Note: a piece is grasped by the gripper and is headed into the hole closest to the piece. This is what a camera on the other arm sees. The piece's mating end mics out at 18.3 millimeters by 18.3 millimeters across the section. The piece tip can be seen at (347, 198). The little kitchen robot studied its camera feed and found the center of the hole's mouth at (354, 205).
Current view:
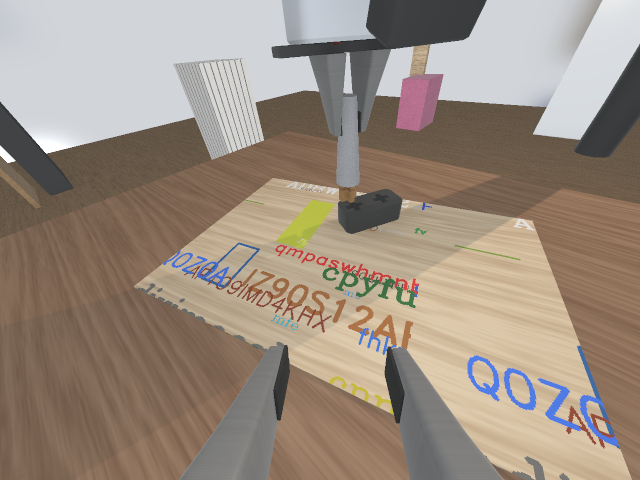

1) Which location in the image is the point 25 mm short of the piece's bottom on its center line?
(347, 176)
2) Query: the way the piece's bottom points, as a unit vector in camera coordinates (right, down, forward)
[0.06, 0.75, 0.65]
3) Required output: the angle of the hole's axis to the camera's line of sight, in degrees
57 deg
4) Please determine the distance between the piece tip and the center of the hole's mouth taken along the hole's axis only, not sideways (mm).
8.6 mm
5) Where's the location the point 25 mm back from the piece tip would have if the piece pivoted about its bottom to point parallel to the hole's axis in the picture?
(347, 176)
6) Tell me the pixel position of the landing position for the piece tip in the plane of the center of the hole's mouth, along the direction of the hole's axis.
(347, 205)
